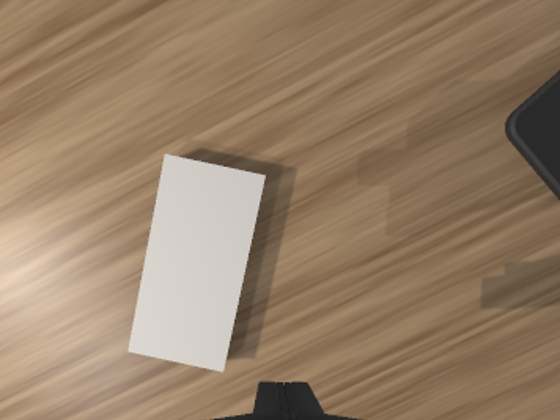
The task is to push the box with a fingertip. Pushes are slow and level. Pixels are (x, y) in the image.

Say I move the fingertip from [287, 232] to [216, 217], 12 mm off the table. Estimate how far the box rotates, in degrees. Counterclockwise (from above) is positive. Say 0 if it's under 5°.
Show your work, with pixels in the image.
In the image, it goes mostly left.
The center of mass is at [197, 263].
The push's line passes above the center of mass.
Pushing left, above the center of mass, turns it counterclockwise.
Answer: 25
